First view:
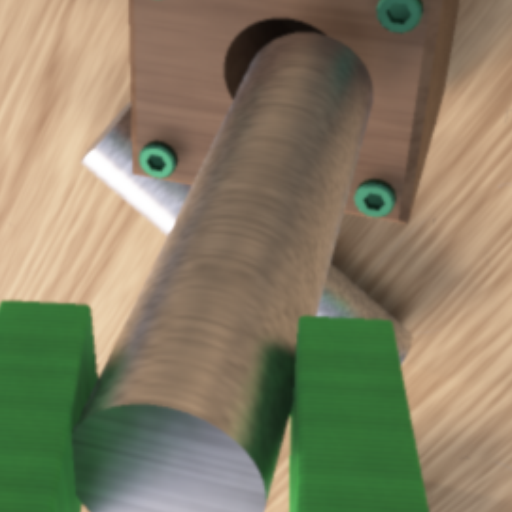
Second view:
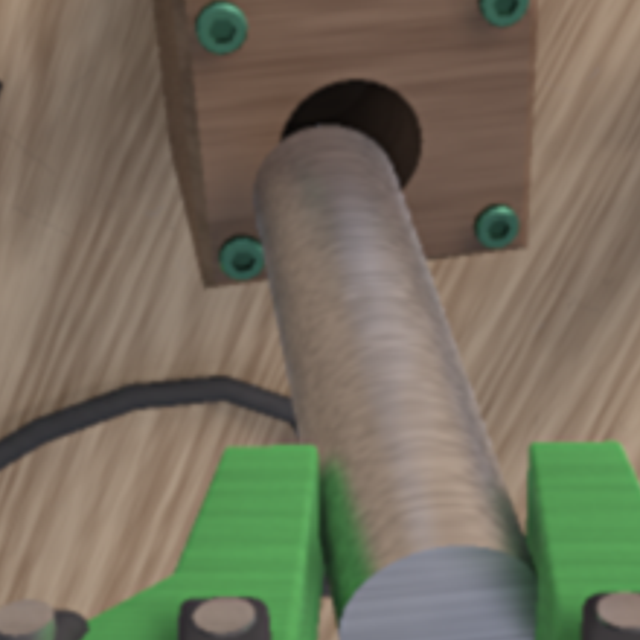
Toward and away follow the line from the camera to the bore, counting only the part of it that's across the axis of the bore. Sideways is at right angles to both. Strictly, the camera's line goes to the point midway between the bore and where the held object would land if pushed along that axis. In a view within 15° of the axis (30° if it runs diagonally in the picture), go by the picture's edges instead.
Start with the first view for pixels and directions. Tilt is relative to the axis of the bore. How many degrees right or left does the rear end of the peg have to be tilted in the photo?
2° left.

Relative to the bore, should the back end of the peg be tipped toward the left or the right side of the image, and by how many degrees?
Toward the left side, 2 degrees

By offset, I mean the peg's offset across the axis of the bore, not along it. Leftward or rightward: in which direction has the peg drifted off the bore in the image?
Rightward

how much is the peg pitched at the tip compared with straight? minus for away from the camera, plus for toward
-3°

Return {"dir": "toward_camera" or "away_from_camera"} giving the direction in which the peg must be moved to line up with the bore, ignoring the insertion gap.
{"dir": "away_from_camera"}

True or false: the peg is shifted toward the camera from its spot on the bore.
True

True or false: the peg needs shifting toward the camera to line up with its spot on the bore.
False
